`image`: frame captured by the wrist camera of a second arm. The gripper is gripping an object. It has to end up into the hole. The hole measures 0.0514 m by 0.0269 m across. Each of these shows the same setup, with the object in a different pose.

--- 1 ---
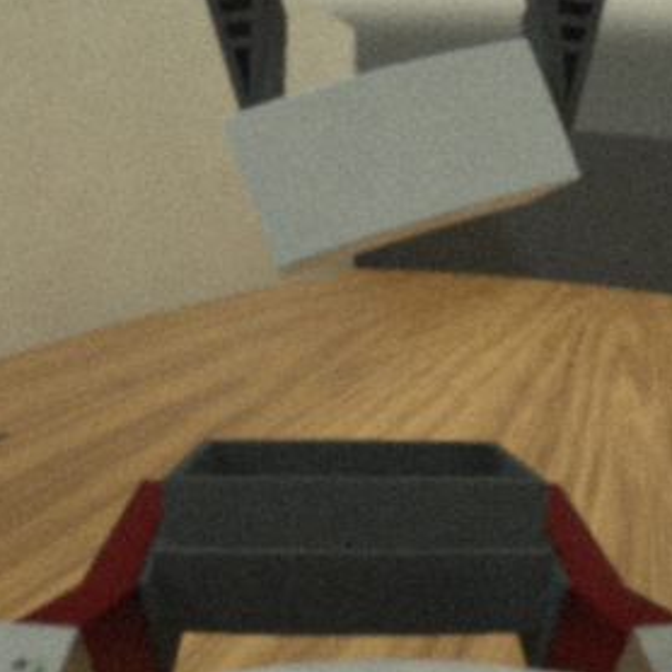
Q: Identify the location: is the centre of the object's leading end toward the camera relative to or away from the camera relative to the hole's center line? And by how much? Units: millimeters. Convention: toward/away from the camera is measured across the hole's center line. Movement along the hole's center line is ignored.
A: away, 7.9 mm
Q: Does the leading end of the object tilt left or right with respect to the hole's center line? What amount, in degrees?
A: right, 20 deg
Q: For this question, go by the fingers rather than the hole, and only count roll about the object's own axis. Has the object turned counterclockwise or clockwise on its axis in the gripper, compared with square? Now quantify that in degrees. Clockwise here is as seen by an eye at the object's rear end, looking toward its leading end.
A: counterclockwise, 9 deg
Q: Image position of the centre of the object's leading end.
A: (420, 227)

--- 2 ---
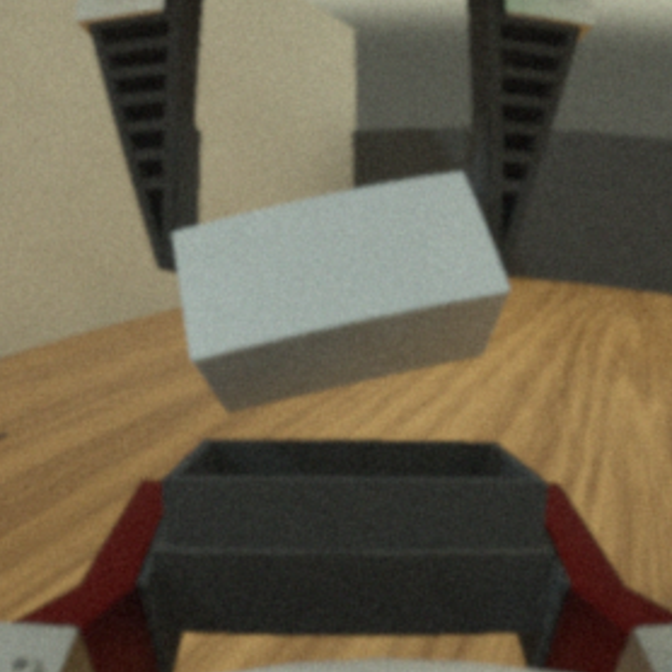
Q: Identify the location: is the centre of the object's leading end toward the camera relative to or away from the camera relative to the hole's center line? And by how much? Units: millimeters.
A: away, 6.2 mm
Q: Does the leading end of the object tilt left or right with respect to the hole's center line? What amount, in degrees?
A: right, 14 deg
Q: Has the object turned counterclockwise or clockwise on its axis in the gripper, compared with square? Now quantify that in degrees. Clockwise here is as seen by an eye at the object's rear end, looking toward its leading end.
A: clockwise, 3 deg
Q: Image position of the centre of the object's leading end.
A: (355, 356)

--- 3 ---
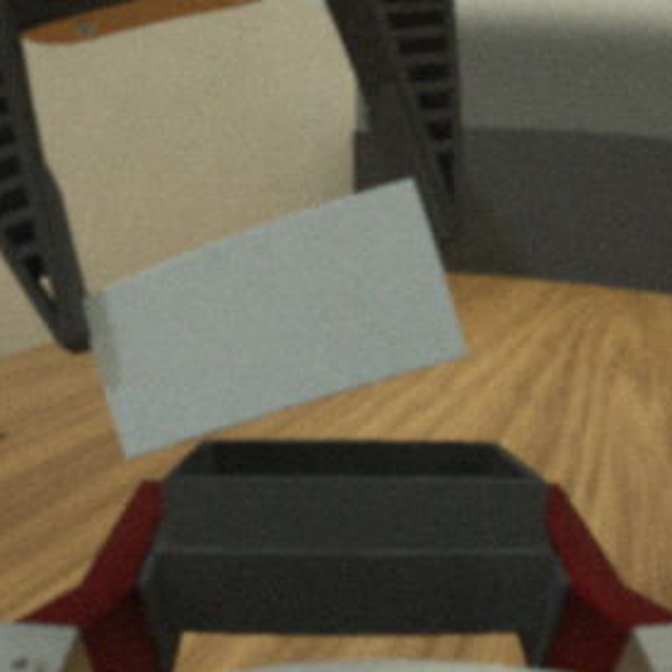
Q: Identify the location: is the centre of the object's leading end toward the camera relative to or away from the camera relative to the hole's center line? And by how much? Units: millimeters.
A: toward, 3.5 mm
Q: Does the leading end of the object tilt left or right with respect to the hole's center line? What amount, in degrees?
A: right, 17 deg
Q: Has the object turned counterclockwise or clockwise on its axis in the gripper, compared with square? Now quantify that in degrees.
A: clockwise, 20 deg
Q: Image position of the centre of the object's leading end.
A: (303, 402)

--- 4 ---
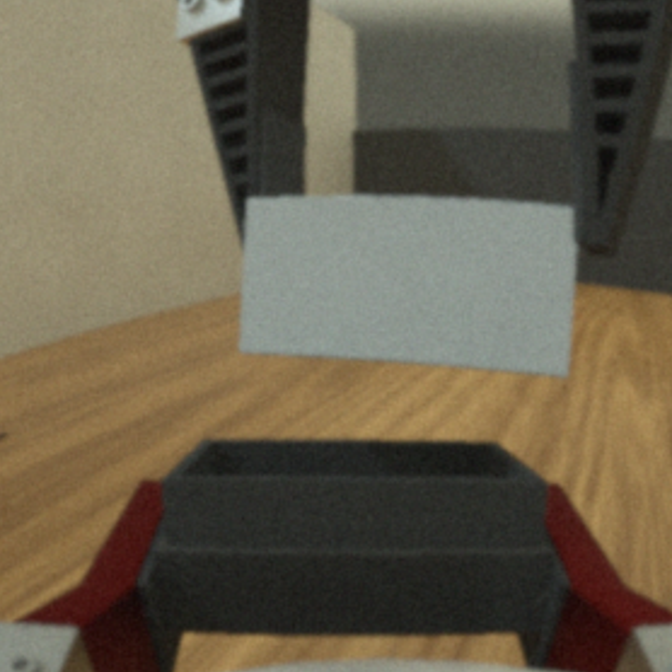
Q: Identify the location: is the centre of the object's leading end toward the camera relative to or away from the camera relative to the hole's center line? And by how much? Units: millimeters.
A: away, 5.7 mm
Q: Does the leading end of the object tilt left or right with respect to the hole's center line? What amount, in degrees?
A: left, 2 deg
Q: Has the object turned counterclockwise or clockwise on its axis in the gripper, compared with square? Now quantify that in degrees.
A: counterclockwise, 16 deg
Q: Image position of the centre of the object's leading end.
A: (409, 361)

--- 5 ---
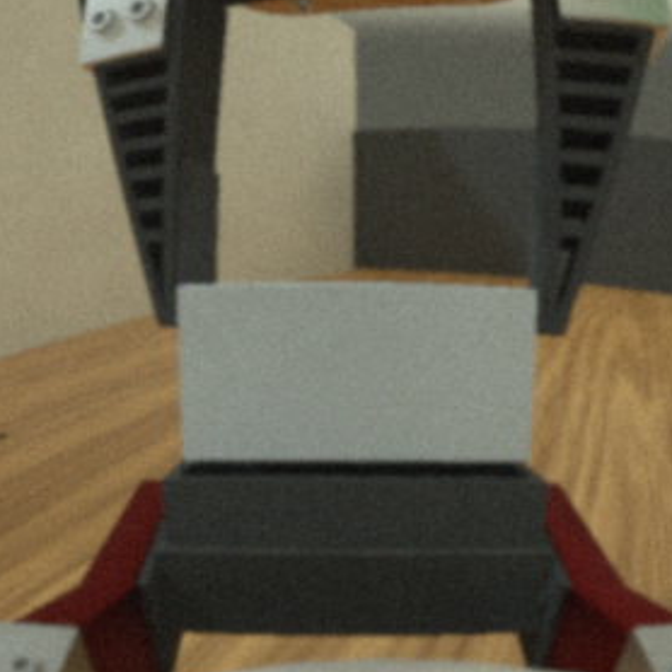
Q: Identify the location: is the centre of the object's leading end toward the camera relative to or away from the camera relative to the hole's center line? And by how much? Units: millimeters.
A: toward, 0.4 mm
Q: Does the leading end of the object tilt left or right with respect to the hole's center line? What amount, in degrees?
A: 0 deg
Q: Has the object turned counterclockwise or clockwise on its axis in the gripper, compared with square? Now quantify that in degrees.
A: counterclockwise, 14 deg
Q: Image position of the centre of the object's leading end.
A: (354, 444)

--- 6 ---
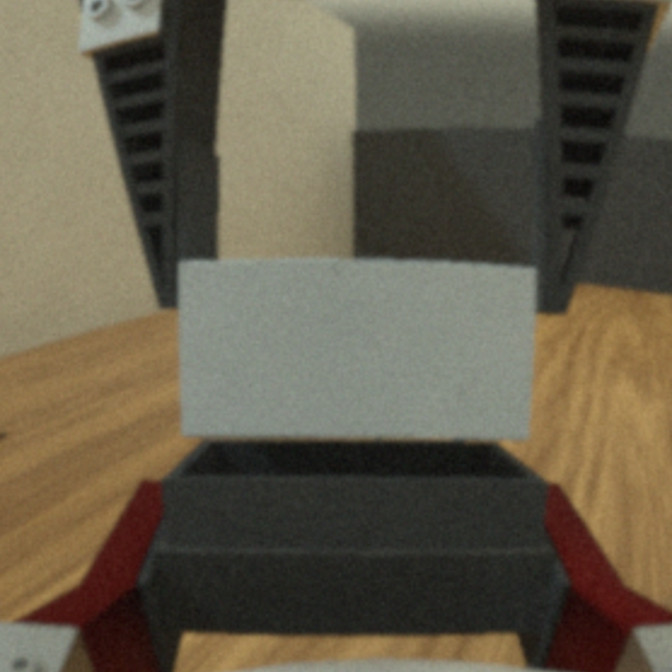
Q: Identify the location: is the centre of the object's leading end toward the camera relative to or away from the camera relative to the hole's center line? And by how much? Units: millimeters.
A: 0.0 mm
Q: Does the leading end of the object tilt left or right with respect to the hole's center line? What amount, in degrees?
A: 0 deg
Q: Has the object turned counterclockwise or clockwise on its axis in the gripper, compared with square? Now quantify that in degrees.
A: counterclockwise, 16 deg
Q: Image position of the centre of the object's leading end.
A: (354, 423)

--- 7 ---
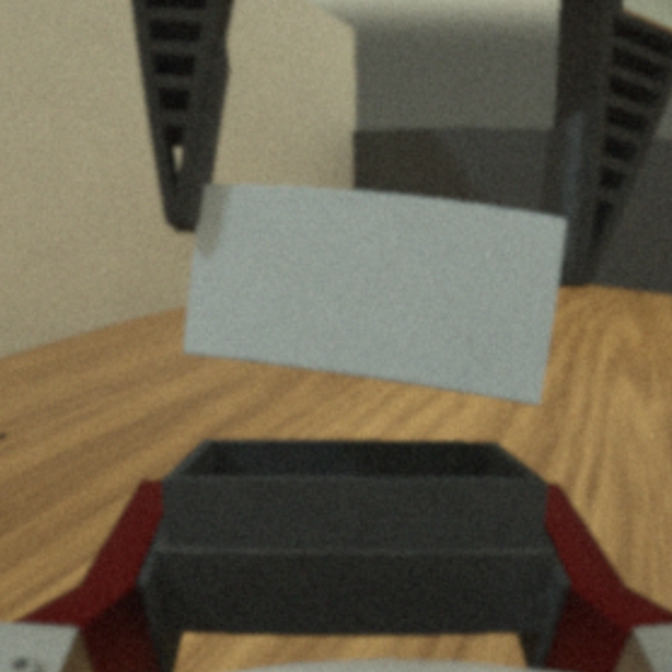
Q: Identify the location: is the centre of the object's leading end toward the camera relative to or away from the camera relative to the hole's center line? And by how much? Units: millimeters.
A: toward, 3.4 mm
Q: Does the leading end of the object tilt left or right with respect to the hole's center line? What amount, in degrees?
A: left, 7 deg
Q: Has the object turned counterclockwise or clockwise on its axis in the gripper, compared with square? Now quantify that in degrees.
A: clockwise, 19 deg
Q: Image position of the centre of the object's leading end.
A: (368, 371)

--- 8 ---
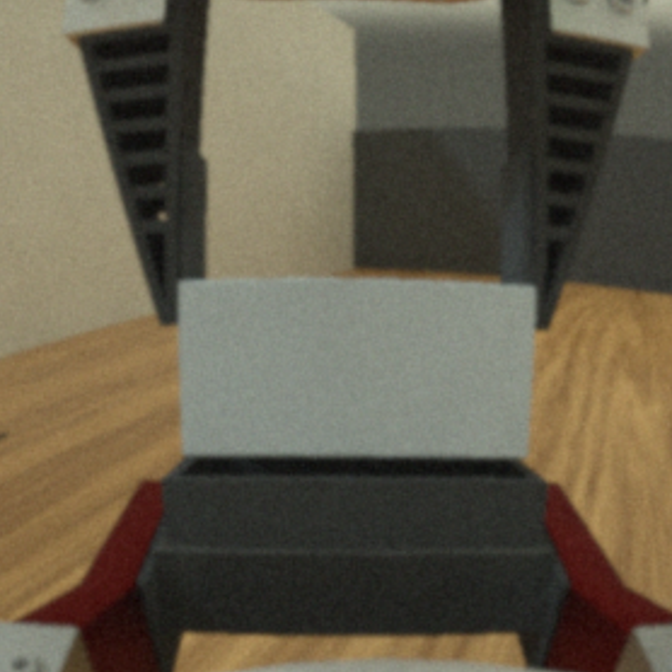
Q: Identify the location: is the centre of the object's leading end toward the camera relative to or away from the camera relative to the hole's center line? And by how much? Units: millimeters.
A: 0.0 mm
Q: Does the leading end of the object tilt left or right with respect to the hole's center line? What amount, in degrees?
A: 0 deg
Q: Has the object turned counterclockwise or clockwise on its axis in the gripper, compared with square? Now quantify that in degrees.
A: 0 deg
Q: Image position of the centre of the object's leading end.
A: (353, 440)
